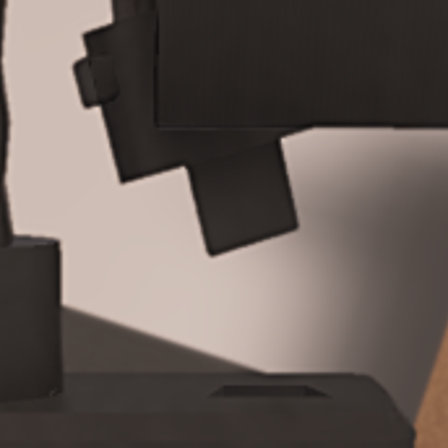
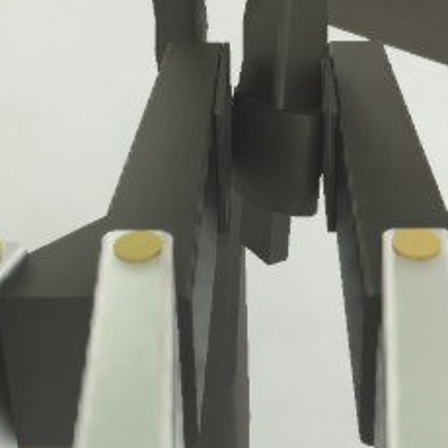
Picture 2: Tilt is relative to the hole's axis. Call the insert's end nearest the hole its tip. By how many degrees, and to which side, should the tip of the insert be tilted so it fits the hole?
7° to the right
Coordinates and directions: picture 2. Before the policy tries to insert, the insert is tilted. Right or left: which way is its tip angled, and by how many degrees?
Left, 7 degrees
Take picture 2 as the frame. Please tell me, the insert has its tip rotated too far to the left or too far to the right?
Too far to the left.
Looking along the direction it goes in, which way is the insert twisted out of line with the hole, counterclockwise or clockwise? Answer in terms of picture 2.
It's twisted 24° counterclockwise out of line.
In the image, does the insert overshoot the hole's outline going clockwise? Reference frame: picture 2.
No.
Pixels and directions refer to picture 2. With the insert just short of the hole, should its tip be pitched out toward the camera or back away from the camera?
Back away from the camera
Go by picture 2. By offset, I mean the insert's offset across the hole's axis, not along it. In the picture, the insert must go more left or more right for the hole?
More left
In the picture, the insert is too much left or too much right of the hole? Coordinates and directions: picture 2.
Too much right
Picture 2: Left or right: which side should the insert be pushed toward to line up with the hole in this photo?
left
